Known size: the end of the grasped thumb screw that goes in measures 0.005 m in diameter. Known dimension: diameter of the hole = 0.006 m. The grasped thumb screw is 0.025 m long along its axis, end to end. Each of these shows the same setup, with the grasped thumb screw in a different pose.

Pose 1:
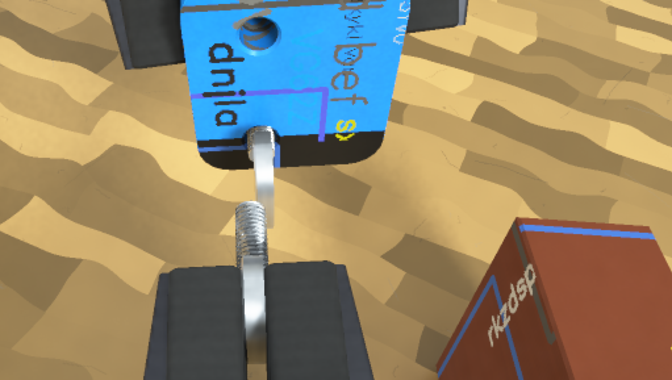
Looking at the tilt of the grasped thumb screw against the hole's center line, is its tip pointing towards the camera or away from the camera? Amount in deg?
towards, 1°
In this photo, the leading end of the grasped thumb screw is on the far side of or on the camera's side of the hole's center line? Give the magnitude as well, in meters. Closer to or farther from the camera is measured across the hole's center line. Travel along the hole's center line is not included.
far side, 0.0154 m
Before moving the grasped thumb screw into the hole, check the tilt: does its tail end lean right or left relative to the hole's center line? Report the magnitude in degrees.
left, 1°
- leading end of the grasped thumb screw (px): [250, 209]

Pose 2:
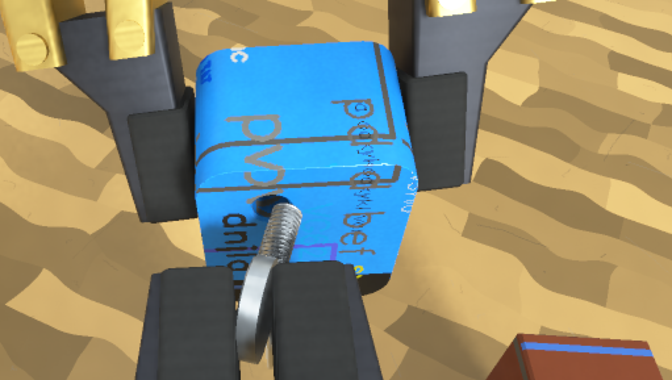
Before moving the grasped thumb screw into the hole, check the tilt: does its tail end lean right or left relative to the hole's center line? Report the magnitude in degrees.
left, 18°
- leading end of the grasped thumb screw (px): [287, 212]

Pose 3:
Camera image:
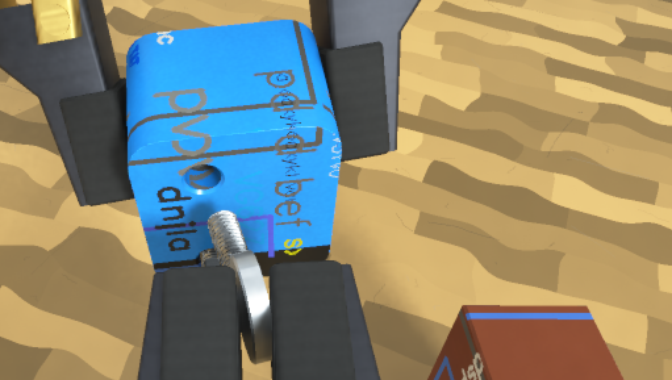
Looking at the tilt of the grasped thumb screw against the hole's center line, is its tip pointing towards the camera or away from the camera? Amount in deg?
away, 5°
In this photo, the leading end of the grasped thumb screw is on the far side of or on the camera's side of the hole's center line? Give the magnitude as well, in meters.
far side, 0.0024 m
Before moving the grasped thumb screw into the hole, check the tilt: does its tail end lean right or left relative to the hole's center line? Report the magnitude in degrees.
right, 9°
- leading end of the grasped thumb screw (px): [221, 220]
